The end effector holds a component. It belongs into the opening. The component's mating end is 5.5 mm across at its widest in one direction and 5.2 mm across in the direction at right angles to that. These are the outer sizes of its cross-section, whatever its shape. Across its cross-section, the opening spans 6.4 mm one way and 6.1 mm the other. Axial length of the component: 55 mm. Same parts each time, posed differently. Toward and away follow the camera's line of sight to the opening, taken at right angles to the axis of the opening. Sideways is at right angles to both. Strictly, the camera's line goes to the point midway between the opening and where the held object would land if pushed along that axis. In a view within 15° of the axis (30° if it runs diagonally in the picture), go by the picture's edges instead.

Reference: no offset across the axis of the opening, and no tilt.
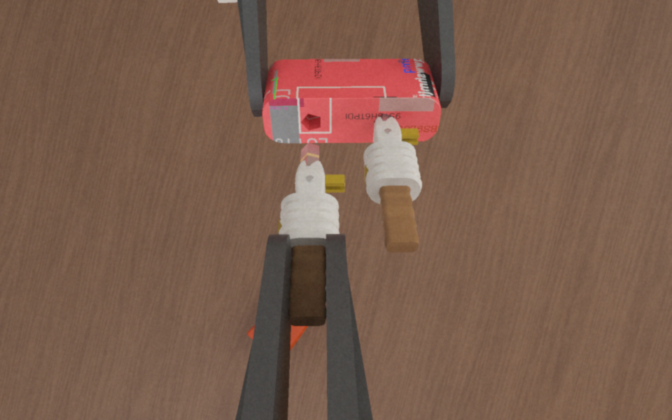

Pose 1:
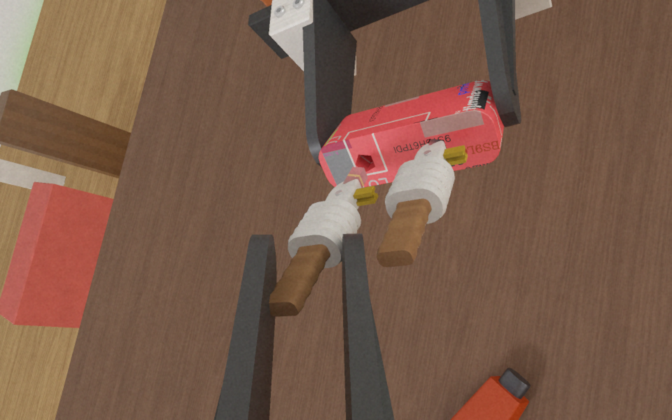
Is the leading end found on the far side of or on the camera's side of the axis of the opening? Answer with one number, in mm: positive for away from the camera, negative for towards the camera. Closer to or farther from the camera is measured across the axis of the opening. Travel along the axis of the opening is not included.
-0.1

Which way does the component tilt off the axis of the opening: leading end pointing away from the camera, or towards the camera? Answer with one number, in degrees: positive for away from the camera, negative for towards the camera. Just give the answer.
0

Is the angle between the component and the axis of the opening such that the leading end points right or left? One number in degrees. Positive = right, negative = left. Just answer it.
0
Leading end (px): (359, 173)

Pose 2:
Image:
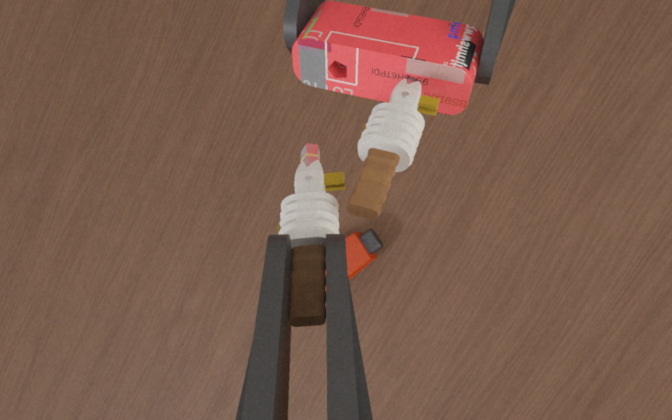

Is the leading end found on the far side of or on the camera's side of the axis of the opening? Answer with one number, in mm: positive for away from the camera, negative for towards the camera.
+9.6

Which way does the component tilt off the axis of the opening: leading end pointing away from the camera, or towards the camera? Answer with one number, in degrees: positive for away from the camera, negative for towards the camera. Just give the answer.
+13

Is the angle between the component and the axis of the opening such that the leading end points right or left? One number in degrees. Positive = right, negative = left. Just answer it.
-16
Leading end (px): (311, 149)

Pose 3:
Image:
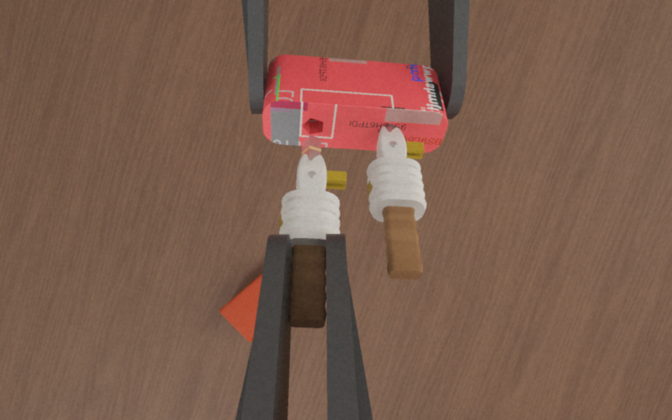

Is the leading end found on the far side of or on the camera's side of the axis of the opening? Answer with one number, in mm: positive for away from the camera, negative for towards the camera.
0.0

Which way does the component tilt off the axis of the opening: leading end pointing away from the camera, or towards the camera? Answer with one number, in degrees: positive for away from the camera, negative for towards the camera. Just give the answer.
0

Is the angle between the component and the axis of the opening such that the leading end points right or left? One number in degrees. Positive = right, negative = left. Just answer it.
0
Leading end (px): (312, 141)

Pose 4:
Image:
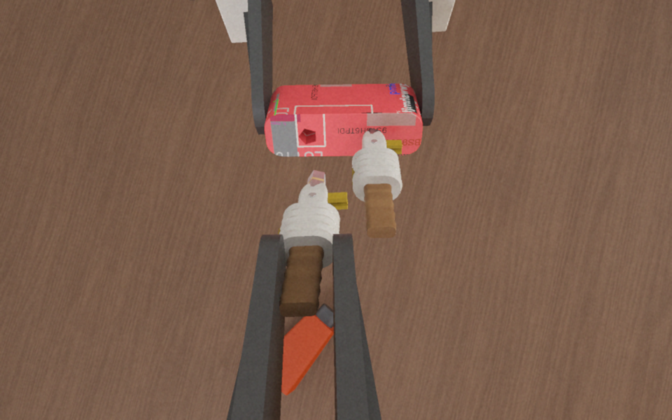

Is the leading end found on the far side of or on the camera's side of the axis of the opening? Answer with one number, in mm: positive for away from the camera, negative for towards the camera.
-3.1

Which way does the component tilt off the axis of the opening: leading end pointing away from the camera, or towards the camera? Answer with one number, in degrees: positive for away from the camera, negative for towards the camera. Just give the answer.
+7

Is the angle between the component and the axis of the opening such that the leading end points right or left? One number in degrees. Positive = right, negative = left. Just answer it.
+2
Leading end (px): (317, 177)

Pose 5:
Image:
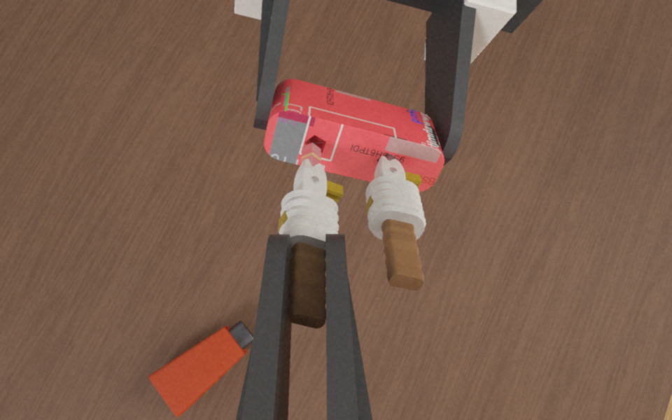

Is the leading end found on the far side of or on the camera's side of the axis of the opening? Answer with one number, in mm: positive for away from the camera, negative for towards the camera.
-0.2

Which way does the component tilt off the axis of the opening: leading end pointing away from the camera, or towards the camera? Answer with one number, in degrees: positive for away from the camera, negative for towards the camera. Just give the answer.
-9

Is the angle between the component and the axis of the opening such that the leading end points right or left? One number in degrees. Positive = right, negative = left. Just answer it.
-1
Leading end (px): (311, 149)

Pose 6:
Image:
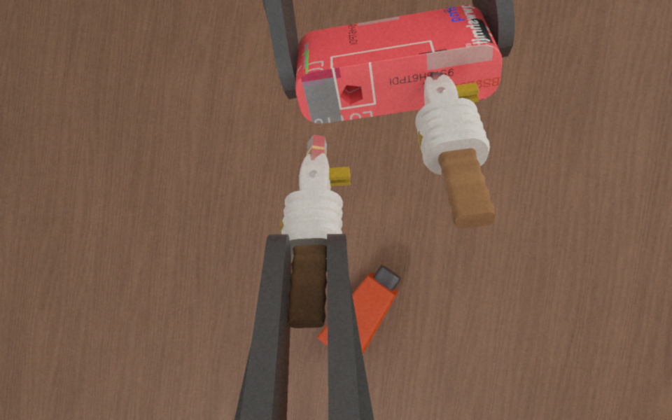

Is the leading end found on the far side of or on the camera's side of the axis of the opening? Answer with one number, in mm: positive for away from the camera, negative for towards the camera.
+12.6

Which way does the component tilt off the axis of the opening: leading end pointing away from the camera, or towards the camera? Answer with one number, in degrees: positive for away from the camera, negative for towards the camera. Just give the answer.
-5

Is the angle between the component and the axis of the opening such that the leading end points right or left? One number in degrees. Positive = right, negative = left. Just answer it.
+3
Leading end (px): (317, 141)

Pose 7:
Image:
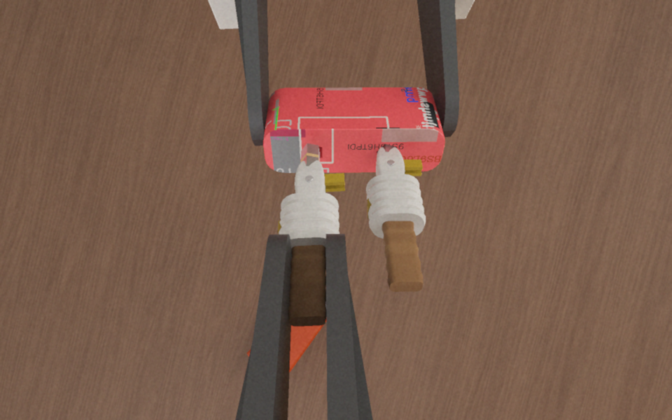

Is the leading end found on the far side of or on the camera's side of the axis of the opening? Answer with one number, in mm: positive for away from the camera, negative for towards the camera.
-4.6

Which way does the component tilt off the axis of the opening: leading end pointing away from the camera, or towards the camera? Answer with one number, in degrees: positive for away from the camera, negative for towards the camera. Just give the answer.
-1

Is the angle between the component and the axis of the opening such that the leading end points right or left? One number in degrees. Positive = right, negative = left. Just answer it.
0
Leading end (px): (311, 149)
